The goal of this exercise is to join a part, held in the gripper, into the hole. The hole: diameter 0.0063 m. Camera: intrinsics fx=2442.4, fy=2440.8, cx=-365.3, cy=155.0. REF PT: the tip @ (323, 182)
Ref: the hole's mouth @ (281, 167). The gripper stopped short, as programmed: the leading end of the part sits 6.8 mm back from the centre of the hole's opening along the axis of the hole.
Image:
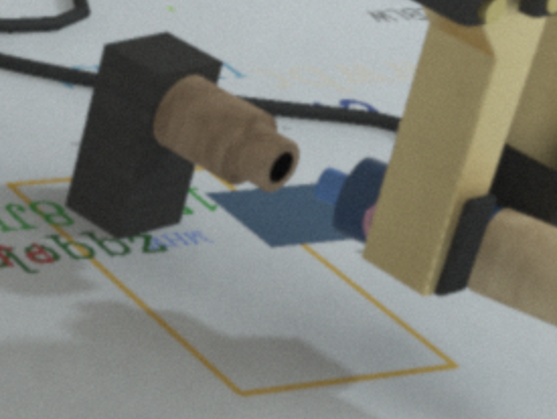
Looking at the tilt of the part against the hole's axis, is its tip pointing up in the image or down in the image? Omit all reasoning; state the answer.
Down
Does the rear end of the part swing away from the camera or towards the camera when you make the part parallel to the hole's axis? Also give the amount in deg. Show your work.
Tip at (323, 182)
30 mm back along its center line: (482, 247)
If it were straight, that would be at (463, 261)
The difference has a component of 11.1 px away from the camera
At about 2.79 px/mm, that's 11.1 / 2.79 = 4.0 mm
Its rear end leans asin(4.0 / 30) = 8° that way, so its tip points towards the camera
Final answer: 8° towards
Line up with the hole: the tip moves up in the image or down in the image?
Down
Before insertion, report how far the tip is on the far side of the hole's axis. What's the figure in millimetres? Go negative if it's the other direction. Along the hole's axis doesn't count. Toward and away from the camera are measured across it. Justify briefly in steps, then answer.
Tip at (323, 182), hole at (281, 167)
Gap along the axis ≈ 6.8 mm
Pushed straight in, it lands at (293, 165)
Its miss has a component of 9.5 px away from the camera
Scale that way ≈ 2.98 px/mm
Offset = 9.5 / 2.98 = 3.2 mm
Final answer: 3.2
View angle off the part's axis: 68°
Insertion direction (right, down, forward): [-0.58, -0.43, 0.69]
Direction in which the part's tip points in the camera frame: [-0.72, -0.36, 0.60]
